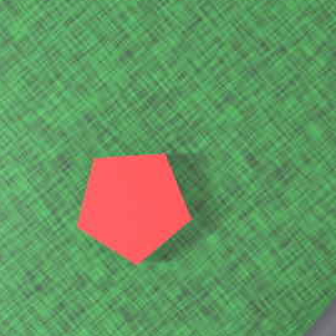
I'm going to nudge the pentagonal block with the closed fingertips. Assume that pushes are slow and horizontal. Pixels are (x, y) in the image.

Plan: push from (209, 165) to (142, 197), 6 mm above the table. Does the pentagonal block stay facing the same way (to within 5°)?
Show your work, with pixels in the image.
In the image, it goes mostly left.
The center of mass is at (131, 204).
The push's line passes through the center of mass.
Pushing left, through the center of mass, slides it with almost no turn.
Answer: Yes.
